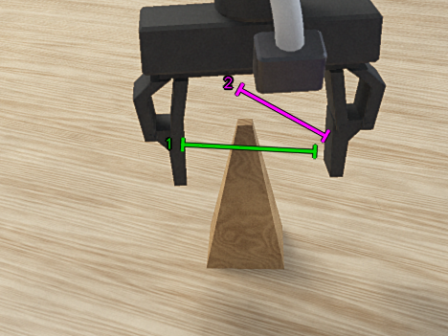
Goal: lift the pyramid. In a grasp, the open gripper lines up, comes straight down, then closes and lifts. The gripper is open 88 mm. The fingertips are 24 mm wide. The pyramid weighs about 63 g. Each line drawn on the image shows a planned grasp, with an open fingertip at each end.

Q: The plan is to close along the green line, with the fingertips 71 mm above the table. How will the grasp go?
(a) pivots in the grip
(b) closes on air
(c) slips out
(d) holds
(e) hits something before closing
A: d
